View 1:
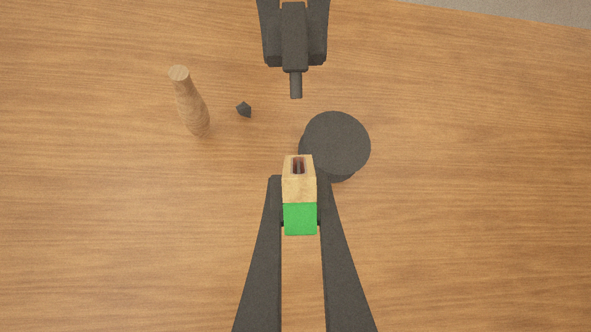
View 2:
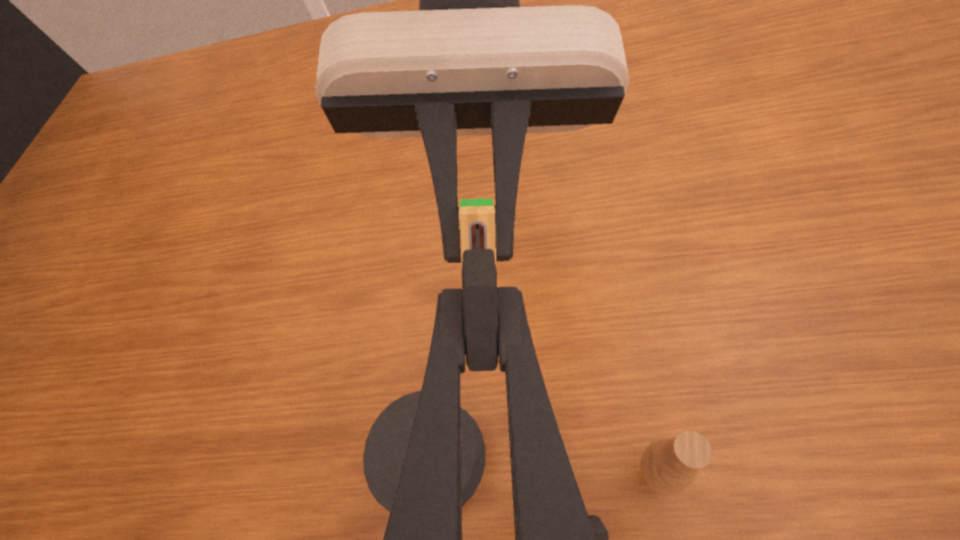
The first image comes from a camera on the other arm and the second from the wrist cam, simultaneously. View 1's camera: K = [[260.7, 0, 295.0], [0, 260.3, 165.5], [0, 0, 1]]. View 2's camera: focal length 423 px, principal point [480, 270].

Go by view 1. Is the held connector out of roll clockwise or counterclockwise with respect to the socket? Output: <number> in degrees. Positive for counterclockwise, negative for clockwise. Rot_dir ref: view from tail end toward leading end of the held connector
0.0
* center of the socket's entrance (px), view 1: [298, 164]
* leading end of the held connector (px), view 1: [296, 96]
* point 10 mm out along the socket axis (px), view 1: [297, 142]
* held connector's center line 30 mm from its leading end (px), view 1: [293, 13]
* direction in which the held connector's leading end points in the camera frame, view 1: [0.03, 0.95, 0.32]
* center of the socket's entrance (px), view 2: [478, 253]
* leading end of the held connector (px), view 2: [479, 283]
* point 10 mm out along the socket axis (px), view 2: [478, 262]
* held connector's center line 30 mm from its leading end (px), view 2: [481, 328]
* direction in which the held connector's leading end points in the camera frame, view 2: [-0.02, -0.36, 0.93]
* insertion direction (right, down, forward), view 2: [-0.02, -0.36, 0.93]
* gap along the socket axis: 29.3 mm
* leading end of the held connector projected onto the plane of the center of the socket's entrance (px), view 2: [478, 253]
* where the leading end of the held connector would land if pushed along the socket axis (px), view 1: [298, 164]
